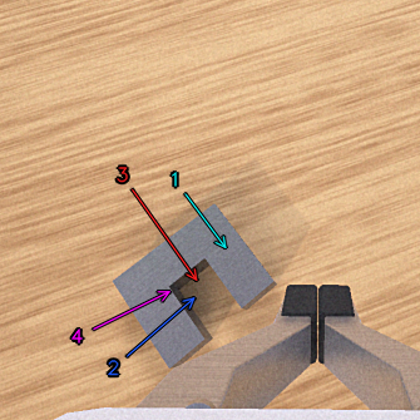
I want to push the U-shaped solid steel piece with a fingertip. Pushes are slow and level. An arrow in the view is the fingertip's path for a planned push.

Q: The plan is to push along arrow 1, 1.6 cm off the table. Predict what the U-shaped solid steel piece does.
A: It slides, and turns clockwise by about 35° (seen from above).
